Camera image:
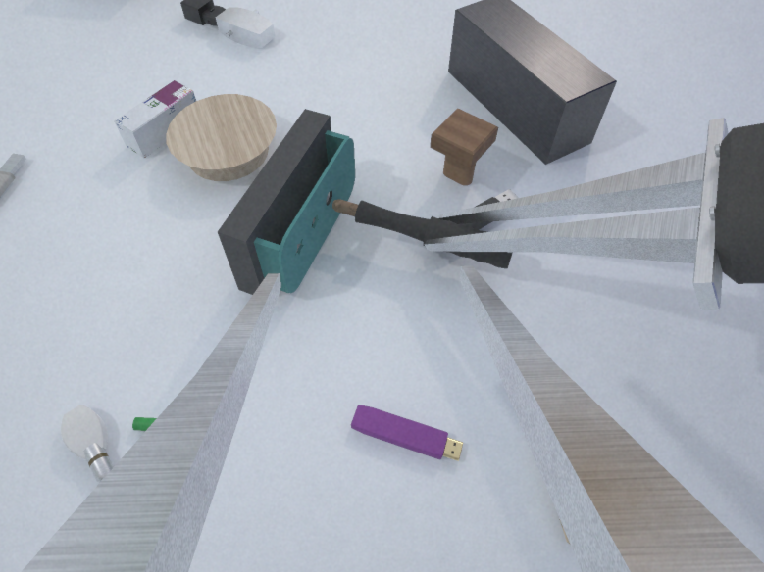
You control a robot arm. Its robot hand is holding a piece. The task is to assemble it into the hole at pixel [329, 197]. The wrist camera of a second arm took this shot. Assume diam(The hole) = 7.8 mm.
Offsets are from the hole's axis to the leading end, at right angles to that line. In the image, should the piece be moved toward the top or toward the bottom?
Top
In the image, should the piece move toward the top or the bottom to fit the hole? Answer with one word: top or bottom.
top
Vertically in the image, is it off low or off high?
Low
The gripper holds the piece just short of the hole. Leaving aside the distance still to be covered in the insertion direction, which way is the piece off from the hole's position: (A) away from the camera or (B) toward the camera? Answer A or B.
A
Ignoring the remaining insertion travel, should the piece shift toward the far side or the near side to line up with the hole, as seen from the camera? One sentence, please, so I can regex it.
It should shift toward the near side.
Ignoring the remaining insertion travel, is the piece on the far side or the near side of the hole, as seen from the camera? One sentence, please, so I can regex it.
It is on the far side.
